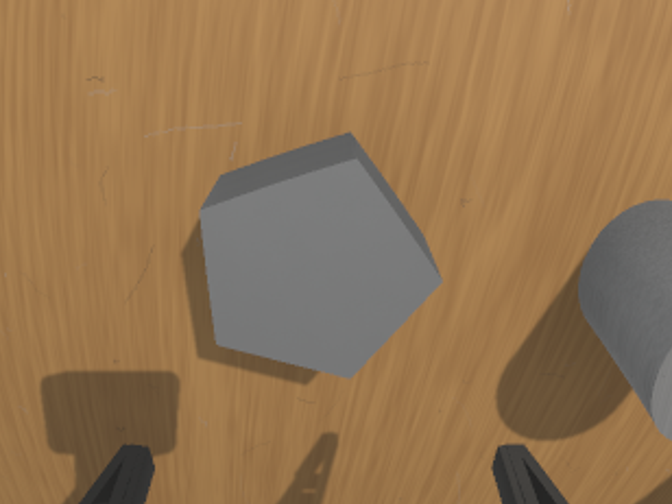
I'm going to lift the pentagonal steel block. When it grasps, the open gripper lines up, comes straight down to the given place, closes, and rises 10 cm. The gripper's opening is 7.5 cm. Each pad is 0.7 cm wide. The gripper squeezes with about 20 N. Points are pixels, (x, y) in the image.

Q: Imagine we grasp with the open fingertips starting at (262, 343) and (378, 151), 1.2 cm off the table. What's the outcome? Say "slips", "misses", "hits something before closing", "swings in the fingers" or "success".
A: success
